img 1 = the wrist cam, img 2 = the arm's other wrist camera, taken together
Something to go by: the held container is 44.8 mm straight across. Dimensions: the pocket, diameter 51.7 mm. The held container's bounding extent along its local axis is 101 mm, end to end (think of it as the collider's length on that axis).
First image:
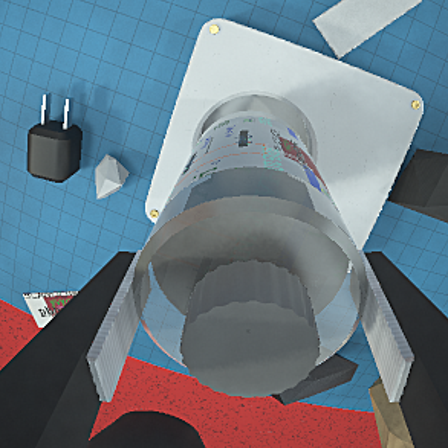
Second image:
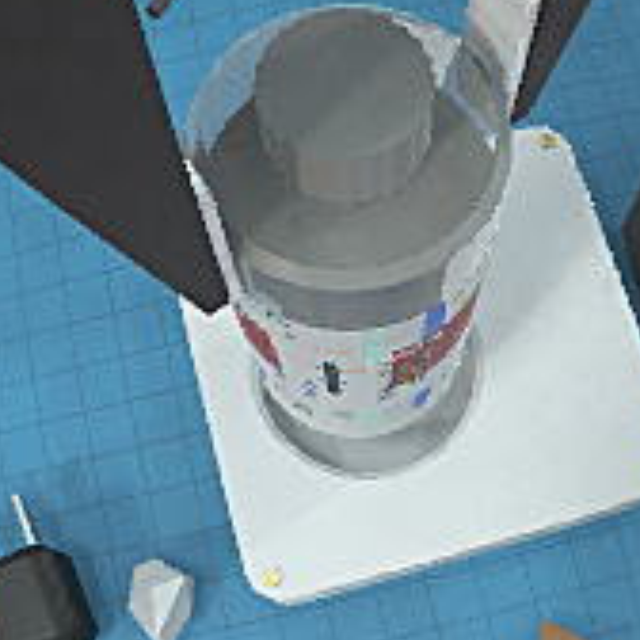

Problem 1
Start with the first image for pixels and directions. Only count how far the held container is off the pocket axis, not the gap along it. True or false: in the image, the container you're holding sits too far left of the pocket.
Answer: True
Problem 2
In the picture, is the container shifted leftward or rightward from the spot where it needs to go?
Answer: It's shifted leftward.
